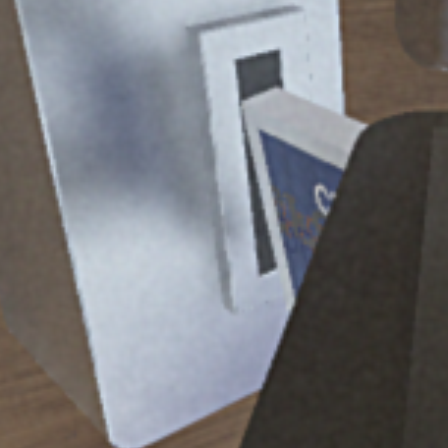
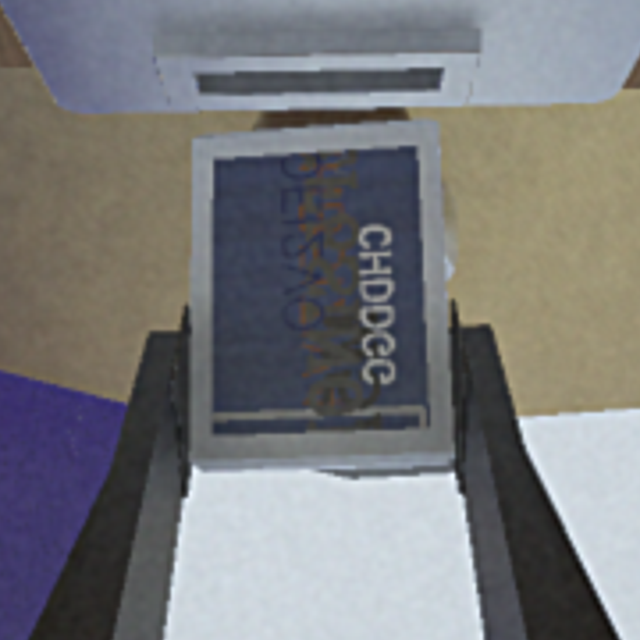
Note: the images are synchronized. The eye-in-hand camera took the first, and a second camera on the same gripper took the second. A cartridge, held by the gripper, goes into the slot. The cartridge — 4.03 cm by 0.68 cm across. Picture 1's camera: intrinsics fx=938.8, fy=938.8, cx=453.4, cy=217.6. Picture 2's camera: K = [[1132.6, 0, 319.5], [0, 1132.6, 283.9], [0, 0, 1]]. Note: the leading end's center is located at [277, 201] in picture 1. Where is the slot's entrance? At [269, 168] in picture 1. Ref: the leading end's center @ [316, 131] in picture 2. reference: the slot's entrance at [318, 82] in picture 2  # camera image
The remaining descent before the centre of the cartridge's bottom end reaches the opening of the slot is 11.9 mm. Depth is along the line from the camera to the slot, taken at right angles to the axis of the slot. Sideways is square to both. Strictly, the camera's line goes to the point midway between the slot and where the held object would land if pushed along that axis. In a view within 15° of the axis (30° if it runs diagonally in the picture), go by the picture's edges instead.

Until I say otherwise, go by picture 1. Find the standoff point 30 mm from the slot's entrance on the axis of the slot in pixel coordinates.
[373, 224]

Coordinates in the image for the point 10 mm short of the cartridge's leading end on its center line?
[312, 221]

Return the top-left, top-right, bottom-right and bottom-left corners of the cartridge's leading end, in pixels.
[244, 104], [267, 95], [306, 286], [287, 297]

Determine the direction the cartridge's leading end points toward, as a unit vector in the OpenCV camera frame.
[-0.69, -0.33, 0.65]

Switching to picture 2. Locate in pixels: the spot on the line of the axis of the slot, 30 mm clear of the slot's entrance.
[321, 247]

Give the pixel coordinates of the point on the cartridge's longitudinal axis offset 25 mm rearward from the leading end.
[319, 276]

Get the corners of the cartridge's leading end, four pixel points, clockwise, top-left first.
[202, 134], [430, 118], [431, 129], [207, 143]

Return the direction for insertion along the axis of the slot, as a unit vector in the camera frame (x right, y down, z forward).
[-0.01, -0.96, 0.27]

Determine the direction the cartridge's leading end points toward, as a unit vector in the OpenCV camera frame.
[-0.02, -0.96, 0.26]

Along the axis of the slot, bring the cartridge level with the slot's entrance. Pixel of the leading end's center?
[315, 66]

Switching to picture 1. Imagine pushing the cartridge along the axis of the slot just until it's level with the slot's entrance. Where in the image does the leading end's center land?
[240, 180]

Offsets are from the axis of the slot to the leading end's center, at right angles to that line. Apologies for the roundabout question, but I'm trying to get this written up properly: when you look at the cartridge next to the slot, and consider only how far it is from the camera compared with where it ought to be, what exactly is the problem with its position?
It's too close to the camera

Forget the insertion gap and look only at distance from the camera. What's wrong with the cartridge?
Too close to the camera.

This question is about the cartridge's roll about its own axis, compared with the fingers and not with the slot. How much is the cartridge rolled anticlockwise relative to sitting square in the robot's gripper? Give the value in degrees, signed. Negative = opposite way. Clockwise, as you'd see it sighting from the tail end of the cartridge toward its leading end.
+6.4

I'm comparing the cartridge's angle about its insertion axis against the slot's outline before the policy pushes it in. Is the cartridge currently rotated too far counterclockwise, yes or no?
Yes.

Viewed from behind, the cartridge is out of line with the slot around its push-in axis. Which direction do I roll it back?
Clockwise

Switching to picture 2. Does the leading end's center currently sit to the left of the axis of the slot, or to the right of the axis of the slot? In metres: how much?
0.0005 m left
